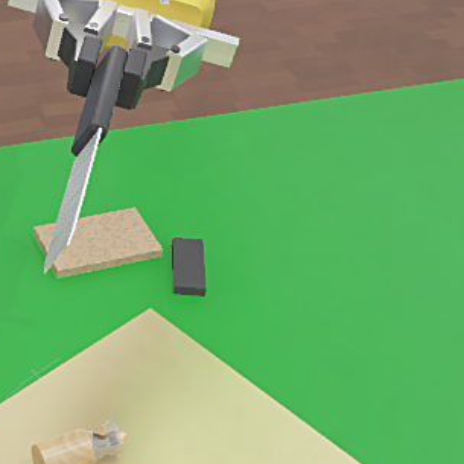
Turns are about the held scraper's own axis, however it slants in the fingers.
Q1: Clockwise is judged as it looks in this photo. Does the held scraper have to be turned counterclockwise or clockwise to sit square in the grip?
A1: counterclockwise
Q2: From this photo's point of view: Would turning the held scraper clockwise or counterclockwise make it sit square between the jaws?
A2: counterclockwise
